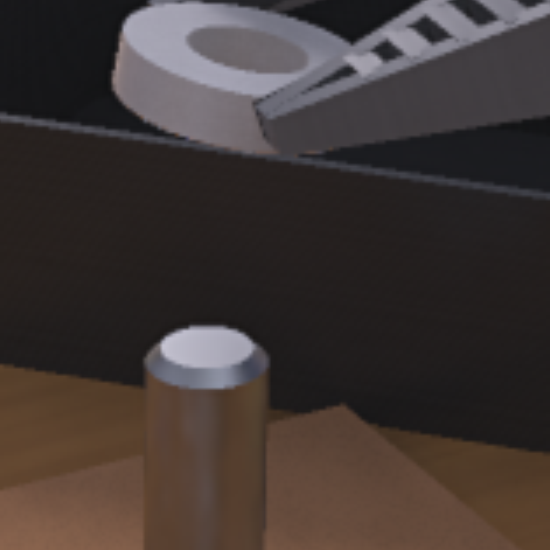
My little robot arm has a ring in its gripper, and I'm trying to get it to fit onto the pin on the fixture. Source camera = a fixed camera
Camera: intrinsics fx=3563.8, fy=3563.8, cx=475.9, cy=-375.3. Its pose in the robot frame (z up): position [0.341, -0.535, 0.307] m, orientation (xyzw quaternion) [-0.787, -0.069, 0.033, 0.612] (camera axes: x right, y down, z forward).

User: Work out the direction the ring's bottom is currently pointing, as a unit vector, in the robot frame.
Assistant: [-0.16, -0.06, -0.98]
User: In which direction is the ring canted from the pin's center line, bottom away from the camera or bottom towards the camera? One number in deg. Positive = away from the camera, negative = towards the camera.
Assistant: -1
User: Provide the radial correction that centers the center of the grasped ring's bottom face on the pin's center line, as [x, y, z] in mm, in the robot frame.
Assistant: [0.6, -19.3, 0.0]
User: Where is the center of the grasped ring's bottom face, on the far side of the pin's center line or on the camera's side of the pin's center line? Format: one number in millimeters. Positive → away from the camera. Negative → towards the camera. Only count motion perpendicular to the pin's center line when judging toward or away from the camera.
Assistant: 19.0
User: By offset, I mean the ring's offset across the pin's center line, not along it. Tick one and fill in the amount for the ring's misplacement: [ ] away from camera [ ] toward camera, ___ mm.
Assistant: Away from camera, 19.0 mm
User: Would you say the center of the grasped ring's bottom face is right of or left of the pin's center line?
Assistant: right
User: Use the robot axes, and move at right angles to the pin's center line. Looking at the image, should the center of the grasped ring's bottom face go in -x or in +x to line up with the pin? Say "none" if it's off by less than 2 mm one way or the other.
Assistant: none
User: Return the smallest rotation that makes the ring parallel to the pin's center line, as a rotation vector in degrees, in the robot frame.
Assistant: [3, -9, 0]
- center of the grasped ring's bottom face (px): [237, 104]
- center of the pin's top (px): [207, 347]
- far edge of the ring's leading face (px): [236, 60]
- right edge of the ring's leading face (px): [360, 125]
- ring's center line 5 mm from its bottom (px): [244, 70]
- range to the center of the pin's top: 48.5 cm
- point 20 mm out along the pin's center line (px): [209, 207]
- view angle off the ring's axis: 70°
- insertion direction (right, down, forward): [-0.03, 0.97, 0.25]
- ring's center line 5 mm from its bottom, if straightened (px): [237, 70]
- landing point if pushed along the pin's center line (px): [234, 286]
